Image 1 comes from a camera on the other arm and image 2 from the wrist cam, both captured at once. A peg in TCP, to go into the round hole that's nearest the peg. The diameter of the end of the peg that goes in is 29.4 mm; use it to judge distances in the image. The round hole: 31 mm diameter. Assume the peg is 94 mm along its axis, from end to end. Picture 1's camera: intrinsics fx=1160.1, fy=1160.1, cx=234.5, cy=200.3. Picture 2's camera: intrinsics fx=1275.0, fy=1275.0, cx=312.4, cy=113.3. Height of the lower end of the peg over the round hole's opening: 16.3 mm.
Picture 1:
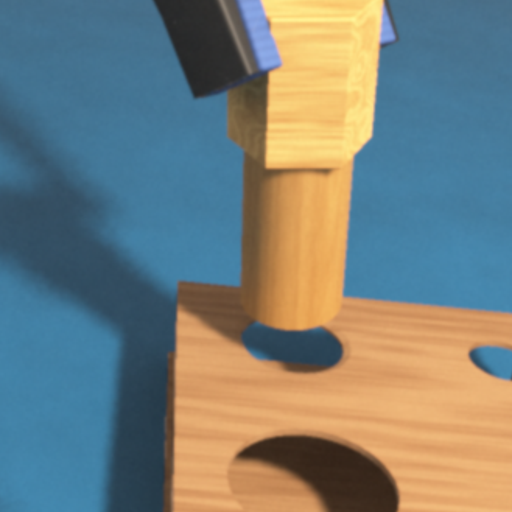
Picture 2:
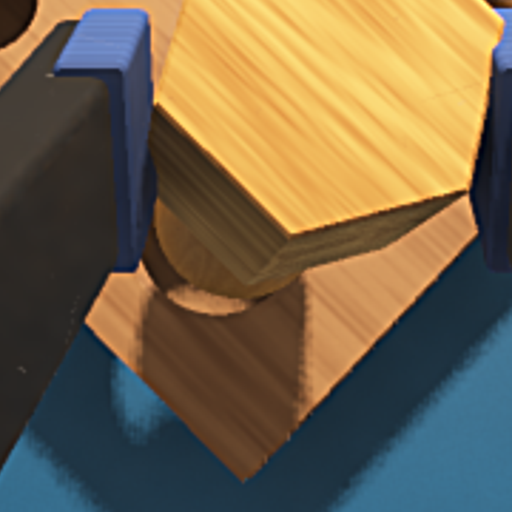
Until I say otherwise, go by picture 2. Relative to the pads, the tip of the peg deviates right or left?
left
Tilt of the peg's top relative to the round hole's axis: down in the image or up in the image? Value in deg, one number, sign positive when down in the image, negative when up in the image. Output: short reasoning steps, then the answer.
Tip at [239, 213]
50 mm back along its center line: [278, 152]
If it were straight, that would be at [219, 147]
The difference has a component of 3.3 px down in the image
At about 7.19 px/mm, that's 3.3 / 7.19 = 0.5 mm
Its top leans asin(0.5 / 50) = 1° that way, so its tip points up in the image
Answer: 1
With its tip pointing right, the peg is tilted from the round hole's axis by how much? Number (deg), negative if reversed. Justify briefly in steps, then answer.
Tip at [239, 213]
50 mm back along its center line: [278, 152]
If it were straight, that would be at [219, 147]
The difference has a component of 58.7 px right
At about 7.38 px/mm, that's 58.7 / 7.38 = 8.0 mm
Its top leans asin(8.0 / 50) = 9° that way, so its tip points left
Answer: -9
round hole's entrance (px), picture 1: [293, 340]
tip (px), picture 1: [290, 298]
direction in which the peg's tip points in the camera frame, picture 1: [-0.01, 0.85, 0.53]
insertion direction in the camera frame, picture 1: [-0.13, 0.89, 0.43]
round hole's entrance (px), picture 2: [219, 229]
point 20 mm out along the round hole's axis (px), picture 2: [210, 209]
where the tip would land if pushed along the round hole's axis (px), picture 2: [244, 229]
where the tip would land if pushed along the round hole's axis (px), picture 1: [282, 345]
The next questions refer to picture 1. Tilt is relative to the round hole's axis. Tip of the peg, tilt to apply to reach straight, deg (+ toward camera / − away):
7°
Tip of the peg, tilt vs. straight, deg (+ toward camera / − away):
-7°
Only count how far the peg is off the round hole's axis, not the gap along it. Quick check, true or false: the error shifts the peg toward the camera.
True
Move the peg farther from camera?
Yes
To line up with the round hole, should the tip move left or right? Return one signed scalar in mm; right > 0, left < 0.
2.8
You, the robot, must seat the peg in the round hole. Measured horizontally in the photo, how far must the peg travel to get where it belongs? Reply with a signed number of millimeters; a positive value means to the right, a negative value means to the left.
+2.8 mm
